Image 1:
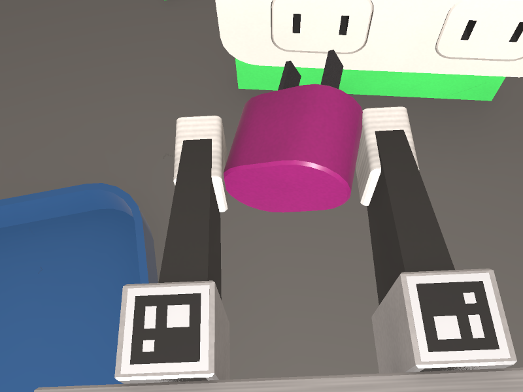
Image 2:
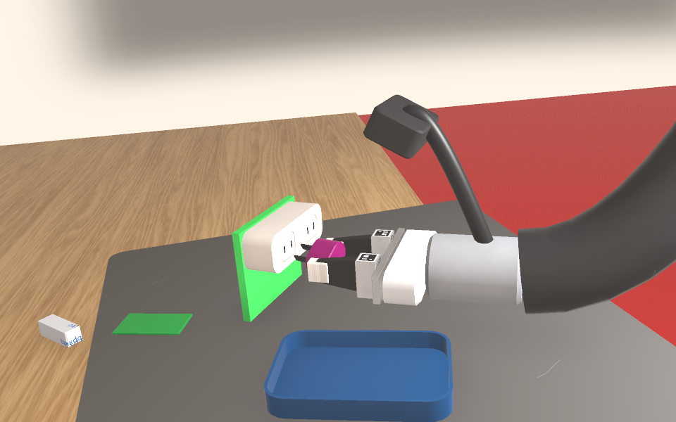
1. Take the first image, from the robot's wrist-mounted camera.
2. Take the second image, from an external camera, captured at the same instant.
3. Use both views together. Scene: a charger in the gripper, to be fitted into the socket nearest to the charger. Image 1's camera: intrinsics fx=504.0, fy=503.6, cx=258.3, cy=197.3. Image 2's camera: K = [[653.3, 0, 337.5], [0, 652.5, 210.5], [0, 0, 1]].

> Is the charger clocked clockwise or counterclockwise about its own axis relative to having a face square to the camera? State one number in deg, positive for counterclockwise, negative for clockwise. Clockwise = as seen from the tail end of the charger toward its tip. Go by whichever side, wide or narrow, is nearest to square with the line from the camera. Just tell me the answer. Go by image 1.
36
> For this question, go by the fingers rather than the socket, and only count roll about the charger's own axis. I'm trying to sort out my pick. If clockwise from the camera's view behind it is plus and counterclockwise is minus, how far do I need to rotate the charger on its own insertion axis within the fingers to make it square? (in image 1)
30°
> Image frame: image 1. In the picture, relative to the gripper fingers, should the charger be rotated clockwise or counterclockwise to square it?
It should be rotated clockwise.
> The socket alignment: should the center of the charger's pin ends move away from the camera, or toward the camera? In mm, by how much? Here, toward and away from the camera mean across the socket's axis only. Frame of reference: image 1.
Toward, 3.4 mm
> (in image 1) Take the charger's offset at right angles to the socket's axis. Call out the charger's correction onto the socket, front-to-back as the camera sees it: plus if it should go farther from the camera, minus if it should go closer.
-3.4 mm
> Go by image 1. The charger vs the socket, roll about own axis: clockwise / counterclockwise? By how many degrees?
Counterclockwise, 30°
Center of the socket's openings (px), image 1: (320, 24)
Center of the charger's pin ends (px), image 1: (314, 62)
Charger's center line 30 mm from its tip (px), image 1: (291, 156)
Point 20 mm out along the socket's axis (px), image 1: (317, 82)
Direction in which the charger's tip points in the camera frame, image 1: [0.23, -0.86, 0.45]
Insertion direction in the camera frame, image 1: [0.09, -0.89, 0.46]
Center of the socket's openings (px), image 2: (288, 246)
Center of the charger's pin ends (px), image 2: (298, 251)
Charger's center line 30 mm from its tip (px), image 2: (327, 257)
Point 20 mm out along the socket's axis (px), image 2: (308, 249)
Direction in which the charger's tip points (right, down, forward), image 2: [-0.84, -0.12, 0.53]
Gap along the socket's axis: 10.4 mm
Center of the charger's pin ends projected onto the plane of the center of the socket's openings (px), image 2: (287, 250)
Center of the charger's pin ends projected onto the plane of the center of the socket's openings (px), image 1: (316, 34)
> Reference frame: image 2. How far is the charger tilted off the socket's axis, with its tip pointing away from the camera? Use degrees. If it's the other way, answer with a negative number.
8
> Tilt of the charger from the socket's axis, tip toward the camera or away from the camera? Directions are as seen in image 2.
Away
